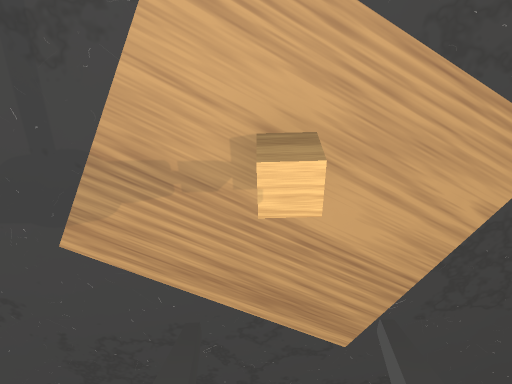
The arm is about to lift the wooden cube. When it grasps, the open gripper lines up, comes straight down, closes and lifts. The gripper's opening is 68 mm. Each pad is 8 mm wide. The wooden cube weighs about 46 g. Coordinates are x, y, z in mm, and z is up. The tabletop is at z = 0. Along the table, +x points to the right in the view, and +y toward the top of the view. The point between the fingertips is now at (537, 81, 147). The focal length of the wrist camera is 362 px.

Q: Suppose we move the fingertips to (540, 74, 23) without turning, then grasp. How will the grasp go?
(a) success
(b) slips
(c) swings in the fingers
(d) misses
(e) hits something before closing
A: a

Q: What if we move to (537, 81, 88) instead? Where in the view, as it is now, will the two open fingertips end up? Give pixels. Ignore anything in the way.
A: (215, 229) and (345, 227)

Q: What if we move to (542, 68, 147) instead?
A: (214, 346) and (384, 343)

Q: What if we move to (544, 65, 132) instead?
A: (225, 320) and (378, 317)
